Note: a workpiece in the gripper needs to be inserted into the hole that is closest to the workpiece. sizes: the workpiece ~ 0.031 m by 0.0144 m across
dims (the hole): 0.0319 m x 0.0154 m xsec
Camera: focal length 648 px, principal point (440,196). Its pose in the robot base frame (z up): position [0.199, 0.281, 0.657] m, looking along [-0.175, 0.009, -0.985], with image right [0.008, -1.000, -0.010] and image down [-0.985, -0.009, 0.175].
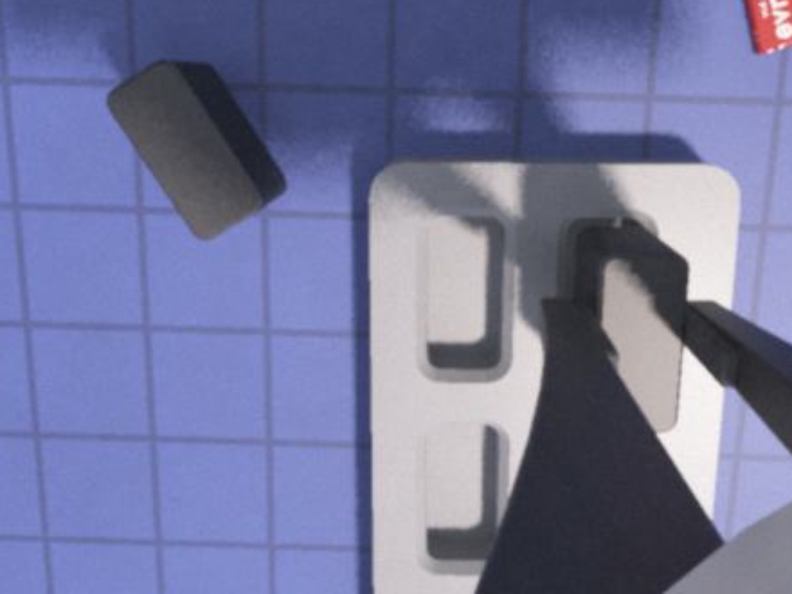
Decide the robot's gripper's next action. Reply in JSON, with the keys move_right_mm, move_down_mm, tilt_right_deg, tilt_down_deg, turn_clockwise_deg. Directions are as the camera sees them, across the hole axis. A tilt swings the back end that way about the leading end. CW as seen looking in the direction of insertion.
{"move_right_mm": -0.2, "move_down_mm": 0.1, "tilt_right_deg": 0, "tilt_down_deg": 0, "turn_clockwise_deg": 0}

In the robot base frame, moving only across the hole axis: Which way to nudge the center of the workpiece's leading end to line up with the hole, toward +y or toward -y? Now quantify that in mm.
0.2 mm +y

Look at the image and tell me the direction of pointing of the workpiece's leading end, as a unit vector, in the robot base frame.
[0.00, 0.00, -1.00]

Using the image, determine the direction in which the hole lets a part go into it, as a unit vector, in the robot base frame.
[0.00, 0.00, -1.00]

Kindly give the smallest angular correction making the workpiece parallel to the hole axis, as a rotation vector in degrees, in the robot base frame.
[0, 0, 0]
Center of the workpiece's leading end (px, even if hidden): (609,304)
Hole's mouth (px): (605,299)
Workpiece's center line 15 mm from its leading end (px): (631,334)
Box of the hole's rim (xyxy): [562, 219, 649, 375]
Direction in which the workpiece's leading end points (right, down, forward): [0.01, -0.18, 0.98]
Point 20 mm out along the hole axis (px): (633,339)
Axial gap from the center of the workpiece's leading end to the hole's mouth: 3.0 mm
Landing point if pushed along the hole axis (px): (606,299)
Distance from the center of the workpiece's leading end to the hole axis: 0.2 mm
